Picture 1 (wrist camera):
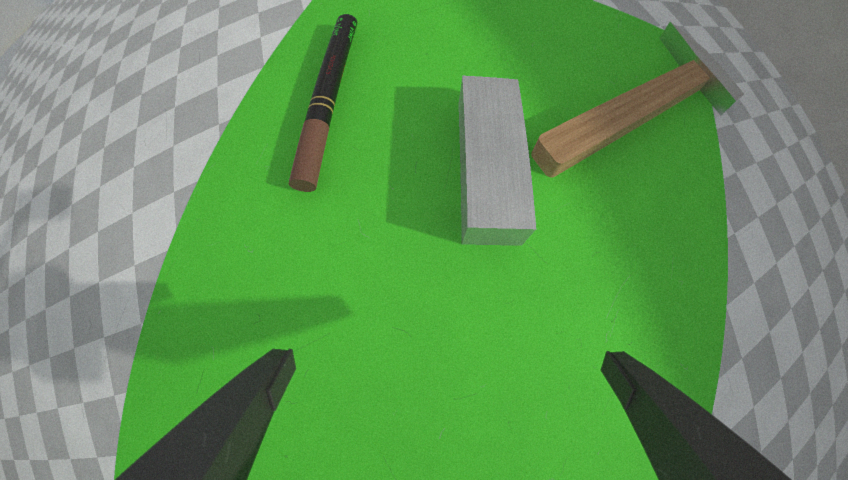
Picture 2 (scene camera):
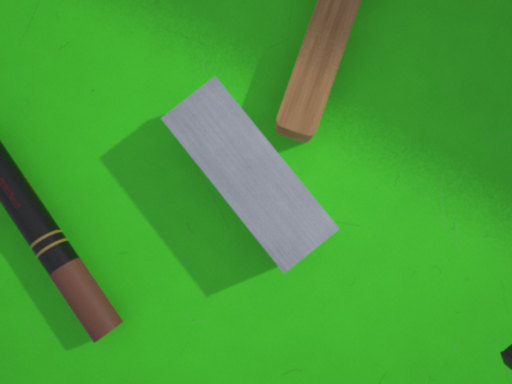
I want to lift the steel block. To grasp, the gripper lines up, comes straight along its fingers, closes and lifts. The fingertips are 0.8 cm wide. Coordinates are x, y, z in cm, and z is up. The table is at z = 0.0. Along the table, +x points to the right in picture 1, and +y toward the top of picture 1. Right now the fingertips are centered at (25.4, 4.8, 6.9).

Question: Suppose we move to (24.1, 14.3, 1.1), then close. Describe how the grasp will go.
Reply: A finger hits the steel block on the way in.

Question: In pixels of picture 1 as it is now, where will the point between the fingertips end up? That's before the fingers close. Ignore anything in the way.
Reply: (416, 175)

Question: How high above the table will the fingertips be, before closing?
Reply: 1.1 cm
